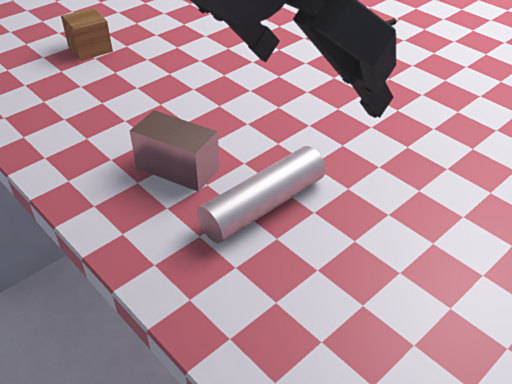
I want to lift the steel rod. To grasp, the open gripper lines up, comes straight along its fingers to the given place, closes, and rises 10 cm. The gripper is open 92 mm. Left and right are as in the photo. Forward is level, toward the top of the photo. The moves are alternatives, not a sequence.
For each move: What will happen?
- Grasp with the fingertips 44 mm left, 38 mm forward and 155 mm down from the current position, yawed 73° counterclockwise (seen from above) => A finger hits the steel rod on the way in.
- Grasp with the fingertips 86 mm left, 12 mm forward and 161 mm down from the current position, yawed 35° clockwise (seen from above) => It slips out as the fingers close.
